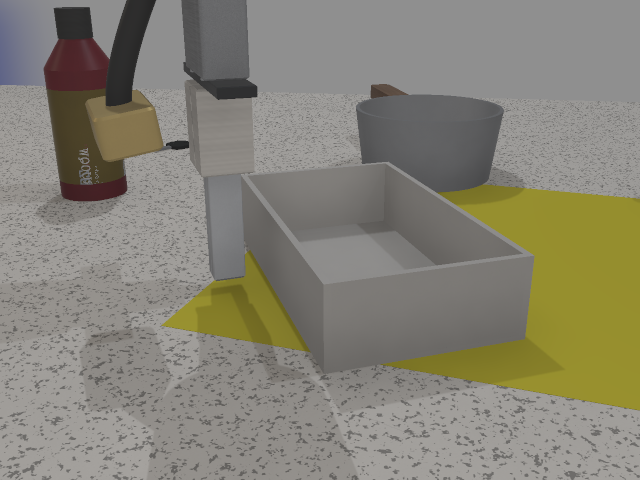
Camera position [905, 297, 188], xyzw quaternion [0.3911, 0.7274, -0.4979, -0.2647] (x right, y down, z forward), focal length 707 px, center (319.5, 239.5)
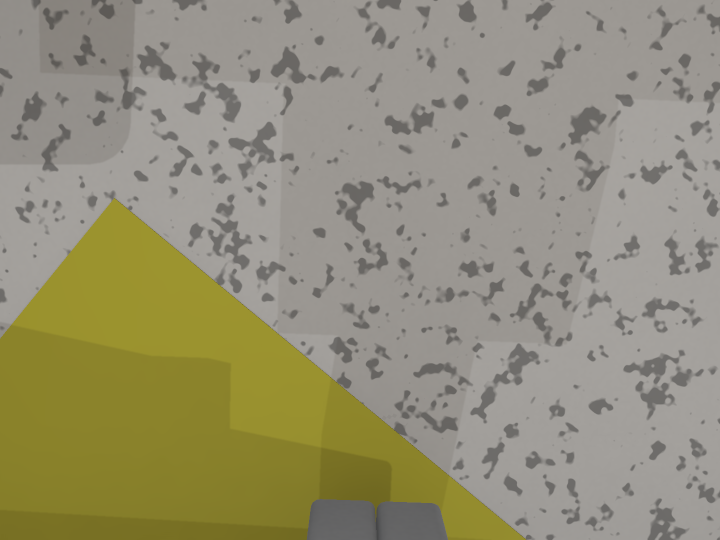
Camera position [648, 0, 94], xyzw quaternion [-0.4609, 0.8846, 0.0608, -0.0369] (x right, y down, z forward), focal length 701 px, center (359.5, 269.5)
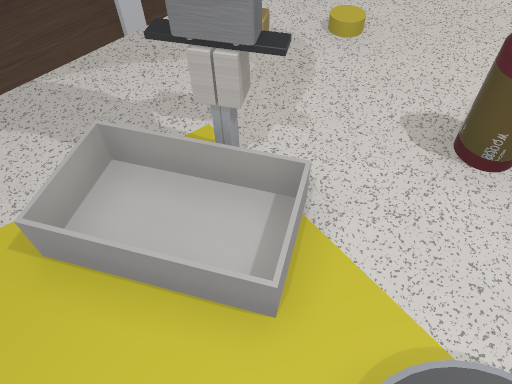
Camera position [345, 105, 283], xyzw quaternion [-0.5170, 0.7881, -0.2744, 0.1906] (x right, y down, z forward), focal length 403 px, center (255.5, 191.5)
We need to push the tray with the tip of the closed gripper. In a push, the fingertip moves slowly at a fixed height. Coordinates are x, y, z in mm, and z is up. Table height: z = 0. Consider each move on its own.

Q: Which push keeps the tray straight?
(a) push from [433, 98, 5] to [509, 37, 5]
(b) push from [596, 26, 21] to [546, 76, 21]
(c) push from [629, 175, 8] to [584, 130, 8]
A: (c)
